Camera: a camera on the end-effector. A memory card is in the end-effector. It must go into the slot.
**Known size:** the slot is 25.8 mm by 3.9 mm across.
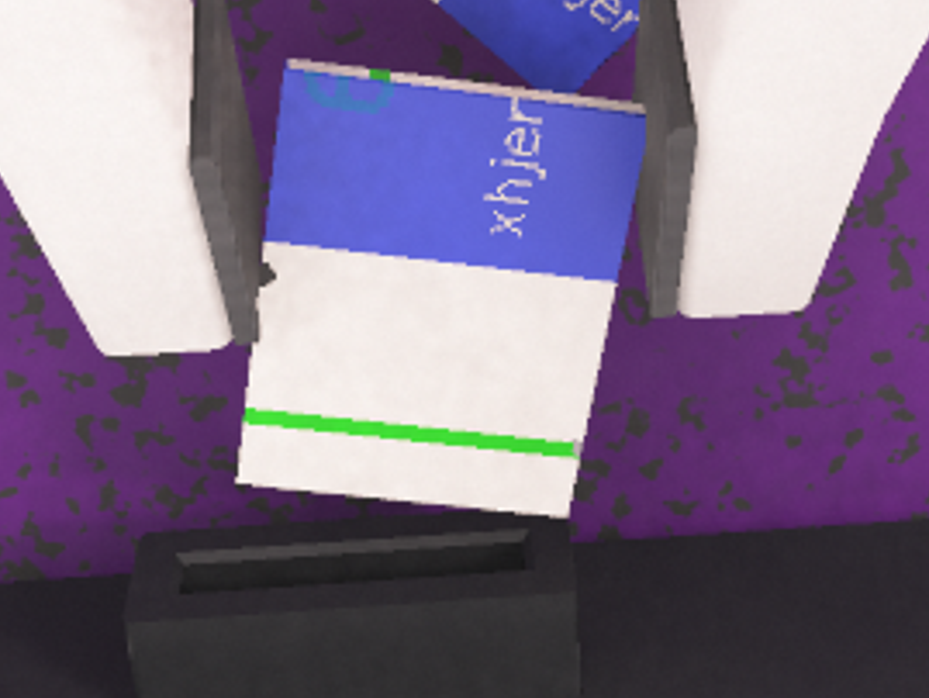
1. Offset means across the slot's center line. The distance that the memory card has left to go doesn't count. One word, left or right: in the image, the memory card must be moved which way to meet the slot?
left

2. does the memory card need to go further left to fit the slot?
yes

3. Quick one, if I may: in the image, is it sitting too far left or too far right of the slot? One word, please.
right

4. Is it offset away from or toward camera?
Toward

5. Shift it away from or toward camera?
Away

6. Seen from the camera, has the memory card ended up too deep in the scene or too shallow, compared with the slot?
Too shallow

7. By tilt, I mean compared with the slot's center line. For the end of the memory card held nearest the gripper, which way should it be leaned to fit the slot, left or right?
left

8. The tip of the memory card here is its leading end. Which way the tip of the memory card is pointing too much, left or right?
It points too much to the left.

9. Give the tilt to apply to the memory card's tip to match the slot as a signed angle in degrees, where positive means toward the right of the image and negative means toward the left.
+11.6°
